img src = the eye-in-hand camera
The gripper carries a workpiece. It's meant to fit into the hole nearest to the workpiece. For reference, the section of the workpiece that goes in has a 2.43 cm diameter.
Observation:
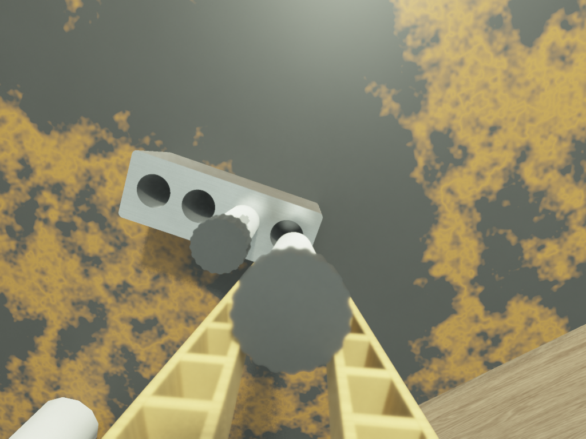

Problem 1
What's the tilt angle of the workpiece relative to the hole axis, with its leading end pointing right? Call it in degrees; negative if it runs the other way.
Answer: -1
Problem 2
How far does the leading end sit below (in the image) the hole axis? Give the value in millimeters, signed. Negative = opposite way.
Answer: 2.0
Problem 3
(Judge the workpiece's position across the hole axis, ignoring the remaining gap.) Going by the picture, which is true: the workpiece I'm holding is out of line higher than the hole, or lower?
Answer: lower
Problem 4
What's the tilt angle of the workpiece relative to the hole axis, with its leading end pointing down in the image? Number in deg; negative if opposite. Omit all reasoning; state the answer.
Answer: 10
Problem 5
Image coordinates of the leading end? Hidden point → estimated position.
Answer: x=293, y=251
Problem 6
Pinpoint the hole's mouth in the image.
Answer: x=286, y=236
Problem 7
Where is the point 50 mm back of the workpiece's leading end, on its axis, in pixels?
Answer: x=292, y=264
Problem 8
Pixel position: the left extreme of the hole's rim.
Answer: x=270, y=236
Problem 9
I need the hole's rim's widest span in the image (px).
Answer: 33 px
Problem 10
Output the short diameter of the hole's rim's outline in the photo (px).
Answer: 32 px
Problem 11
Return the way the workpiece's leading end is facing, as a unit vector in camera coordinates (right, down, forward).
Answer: [0.01, -0.02, 1.00]
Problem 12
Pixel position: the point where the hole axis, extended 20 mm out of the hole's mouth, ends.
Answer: x=285, y=243
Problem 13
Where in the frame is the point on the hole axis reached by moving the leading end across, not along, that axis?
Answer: x=284, y=248
